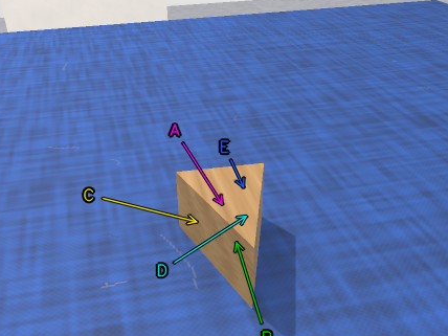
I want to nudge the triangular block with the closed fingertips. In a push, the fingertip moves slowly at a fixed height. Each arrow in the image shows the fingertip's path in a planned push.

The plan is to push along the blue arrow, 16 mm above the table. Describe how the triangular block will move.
It slides, and turns clockwise by about 20° (seen from above).
